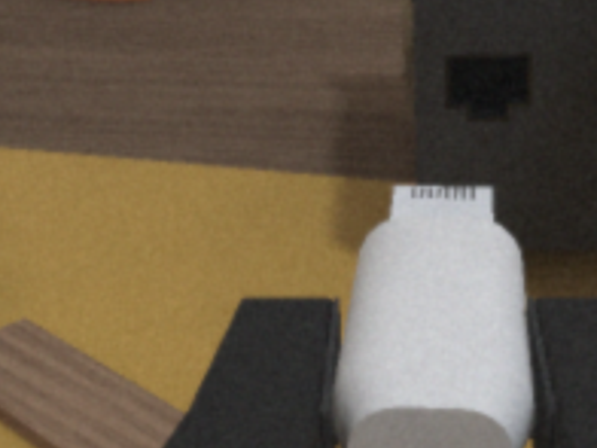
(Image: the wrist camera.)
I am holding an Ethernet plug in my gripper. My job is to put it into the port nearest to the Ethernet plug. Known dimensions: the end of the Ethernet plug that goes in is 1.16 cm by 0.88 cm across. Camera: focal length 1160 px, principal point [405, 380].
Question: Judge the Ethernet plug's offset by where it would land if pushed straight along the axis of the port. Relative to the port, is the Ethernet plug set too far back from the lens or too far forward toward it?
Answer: Too far back from the lens, 0.8 mm.

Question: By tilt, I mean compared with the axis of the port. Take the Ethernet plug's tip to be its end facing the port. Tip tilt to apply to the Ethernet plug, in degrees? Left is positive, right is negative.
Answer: +2°

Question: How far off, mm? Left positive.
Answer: 8.1 mm
